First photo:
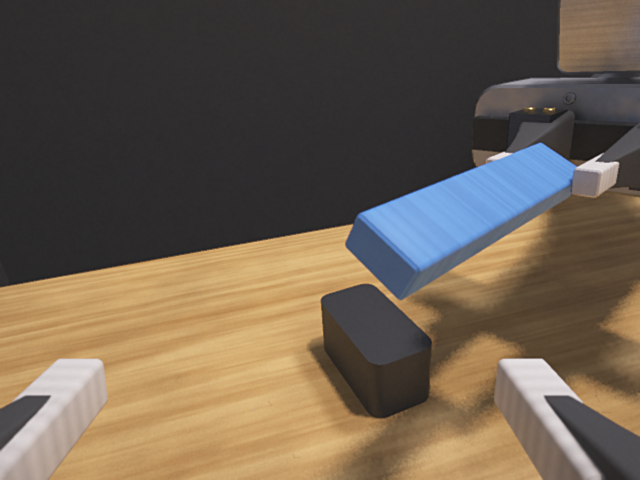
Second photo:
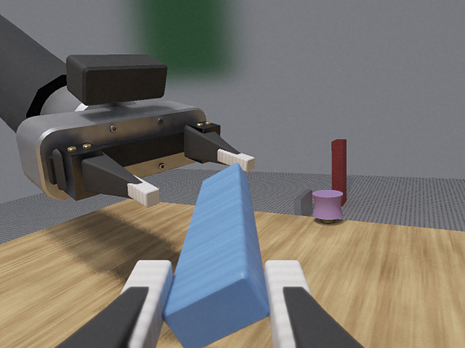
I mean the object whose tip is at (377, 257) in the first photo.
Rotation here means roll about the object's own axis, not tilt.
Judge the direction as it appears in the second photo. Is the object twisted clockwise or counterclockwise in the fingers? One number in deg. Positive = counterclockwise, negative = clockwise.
+29.3

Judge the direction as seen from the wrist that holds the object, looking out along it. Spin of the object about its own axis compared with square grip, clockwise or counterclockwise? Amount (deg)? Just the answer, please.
Counterclockwise, 29.3 degrees

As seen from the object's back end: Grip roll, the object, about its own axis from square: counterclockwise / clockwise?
Counterclockwise
